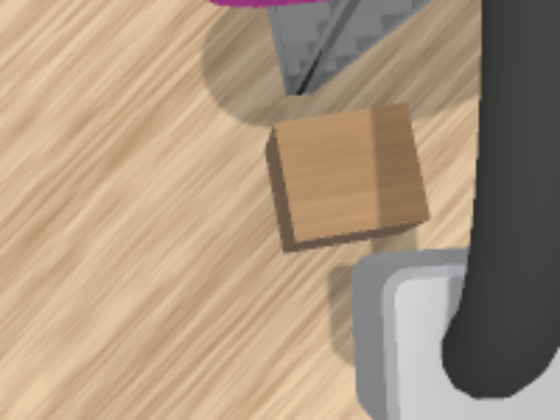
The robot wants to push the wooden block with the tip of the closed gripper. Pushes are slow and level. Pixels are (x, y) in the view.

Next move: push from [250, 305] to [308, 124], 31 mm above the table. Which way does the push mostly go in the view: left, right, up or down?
up

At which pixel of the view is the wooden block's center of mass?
[341, 182]

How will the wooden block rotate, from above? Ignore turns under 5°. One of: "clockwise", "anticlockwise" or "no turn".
clockwise
